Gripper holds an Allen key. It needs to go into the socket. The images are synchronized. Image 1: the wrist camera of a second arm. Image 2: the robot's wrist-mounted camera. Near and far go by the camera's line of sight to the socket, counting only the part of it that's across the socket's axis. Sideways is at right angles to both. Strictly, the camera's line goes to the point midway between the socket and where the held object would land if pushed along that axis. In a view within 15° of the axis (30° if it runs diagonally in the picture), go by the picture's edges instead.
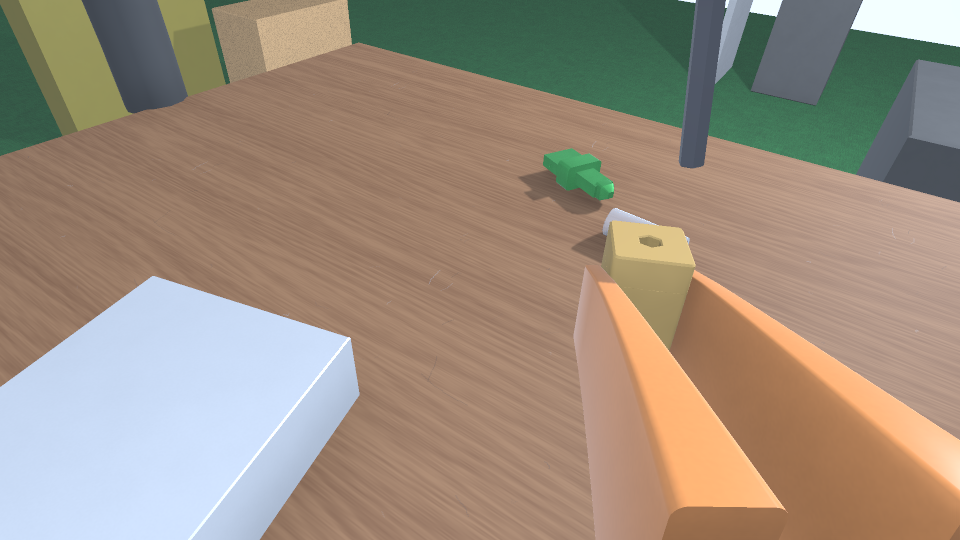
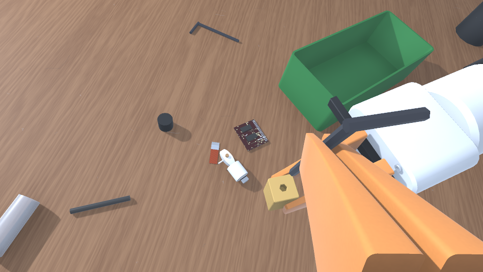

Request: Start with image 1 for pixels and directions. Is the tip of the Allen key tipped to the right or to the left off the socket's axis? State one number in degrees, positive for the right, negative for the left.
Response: 7.6
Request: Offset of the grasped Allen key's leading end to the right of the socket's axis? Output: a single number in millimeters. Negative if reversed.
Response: 4
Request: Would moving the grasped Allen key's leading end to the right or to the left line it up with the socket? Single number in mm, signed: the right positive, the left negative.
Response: -4
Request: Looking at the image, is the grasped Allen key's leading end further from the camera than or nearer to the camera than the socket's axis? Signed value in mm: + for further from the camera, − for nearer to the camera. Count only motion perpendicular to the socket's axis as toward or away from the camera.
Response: -2
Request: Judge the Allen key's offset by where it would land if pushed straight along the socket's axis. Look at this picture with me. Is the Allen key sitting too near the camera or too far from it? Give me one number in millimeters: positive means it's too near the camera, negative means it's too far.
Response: +2 mm
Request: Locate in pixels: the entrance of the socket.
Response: [650, 241]
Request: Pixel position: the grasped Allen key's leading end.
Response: [690, 164]
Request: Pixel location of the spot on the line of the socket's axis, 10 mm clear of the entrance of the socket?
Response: [661, 194]
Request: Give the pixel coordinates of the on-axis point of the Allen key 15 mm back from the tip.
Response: [701, 76]
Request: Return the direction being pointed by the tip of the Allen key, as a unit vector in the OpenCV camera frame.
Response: [0.09, 0.85, 0.51]
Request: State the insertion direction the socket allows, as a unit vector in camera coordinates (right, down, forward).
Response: [-0.05, 0.85, 0.53]
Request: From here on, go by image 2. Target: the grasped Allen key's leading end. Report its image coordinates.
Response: [292, 172]
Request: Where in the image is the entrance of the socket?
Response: [283, 187]
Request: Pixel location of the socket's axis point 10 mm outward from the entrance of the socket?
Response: [286, 182]
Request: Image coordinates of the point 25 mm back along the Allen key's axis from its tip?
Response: [306, 161]
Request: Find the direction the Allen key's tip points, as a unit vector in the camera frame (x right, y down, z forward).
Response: [-0.08, 0.33, 0.94]
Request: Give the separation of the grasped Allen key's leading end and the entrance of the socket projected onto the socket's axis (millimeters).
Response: 17
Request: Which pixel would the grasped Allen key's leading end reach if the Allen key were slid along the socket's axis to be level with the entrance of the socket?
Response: [286, 182]
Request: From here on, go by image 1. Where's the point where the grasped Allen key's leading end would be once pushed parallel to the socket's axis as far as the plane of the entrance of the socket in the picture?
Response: [667, 249]
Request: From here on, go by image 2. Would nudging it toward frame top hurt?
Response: Yes
